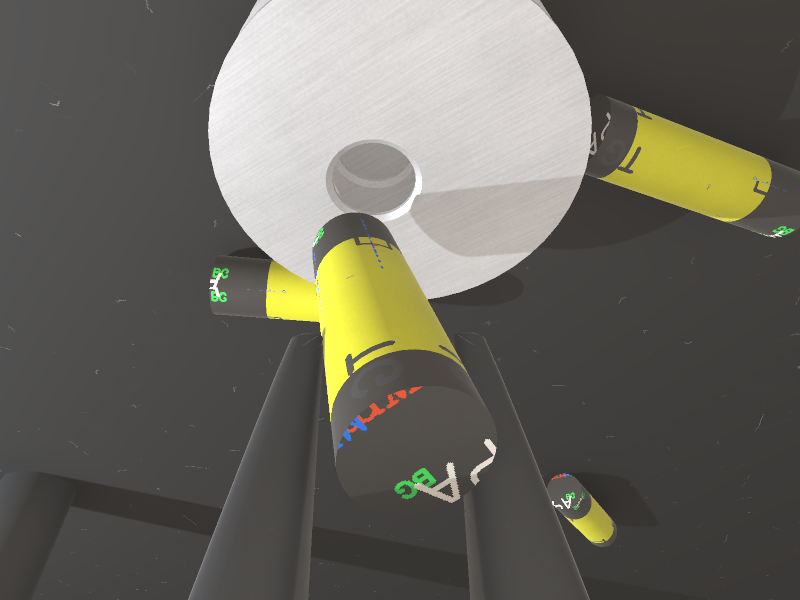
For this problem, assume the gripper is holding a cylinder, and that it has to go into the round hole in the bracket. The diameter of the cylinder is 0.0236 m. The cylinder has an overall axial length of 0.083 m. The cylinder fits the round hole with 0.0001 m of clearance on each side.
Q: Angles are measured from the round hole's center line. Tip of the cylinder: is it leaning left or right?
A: Left.
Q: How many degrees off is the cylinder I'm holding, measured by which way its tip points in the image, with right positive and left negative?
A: -8°
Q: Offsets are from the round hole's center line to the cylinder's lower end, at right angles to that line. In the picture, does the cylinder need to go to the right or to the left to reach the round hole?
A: It needs to go to the right.
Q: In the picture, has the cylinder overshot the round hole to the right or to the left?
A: It has overshot to the left.
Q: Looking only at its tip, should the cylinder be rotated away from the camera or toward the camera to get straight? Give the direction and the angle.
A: Toward the camera, 20°
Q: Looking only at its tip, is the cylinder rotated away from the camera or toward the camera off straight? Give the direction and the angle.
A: Away from the camera, 20°
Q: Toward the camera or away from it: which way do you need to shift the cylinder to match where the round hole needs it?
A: Toward
